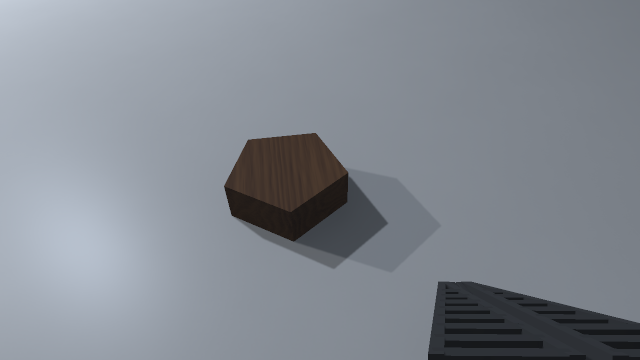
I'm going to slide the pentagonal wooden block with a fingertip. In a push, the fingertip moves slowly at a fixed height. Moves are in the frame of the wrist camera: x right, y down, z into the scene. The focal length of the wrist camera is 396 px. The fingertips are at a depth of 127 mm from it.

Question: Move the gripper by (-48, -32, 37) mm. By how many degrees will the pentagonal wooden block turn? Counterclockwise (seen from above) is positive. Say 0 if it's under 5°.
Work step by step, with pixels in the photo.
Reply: The push goes from (454, 298) to (308, 194).
In the photo, it goes mostly left.
The center of mass is at (287, 181). Projected to the push's height, it's at (286, 177).
The push's line passes through the center of mass.
Pushing left, through the center of mass, slides it with almost no turn.
Answer: 0

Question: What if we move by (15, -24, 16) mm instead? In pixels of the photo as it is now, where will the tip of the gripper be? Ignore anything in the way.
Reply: (481, 217)

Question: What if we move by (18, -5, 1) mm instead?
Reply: (507, 280)
